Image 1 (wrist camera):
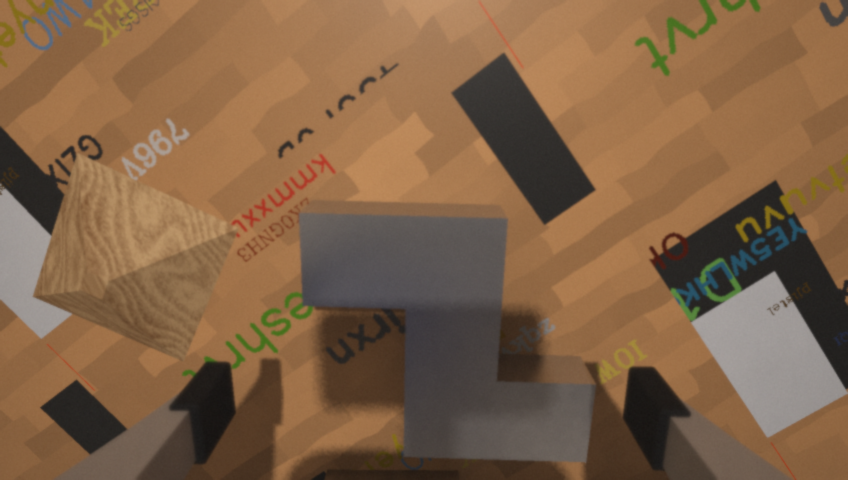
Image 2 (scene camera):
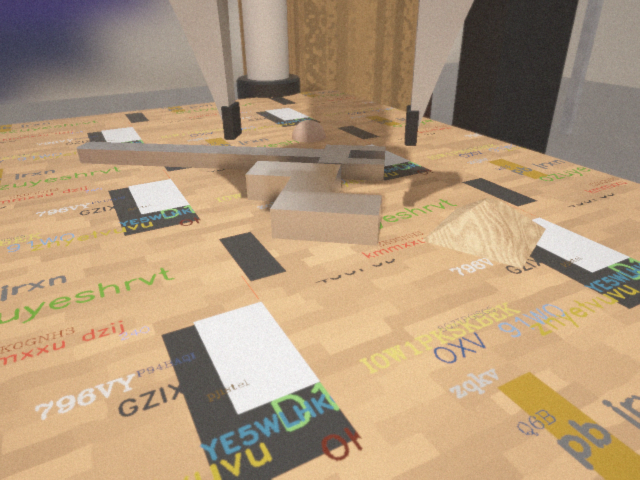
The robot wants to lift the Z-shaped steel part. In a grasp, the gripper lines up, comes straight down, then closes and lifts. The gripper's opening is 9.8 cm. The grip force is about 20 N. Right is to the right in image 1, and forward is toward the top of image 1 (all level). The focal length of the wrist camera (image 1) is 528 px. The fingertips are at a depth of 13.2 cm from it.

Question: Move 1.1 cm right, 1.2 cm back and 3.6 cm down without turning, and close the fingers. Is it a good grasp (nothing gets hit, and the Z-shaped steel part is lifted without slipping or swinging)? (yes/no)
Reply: yes
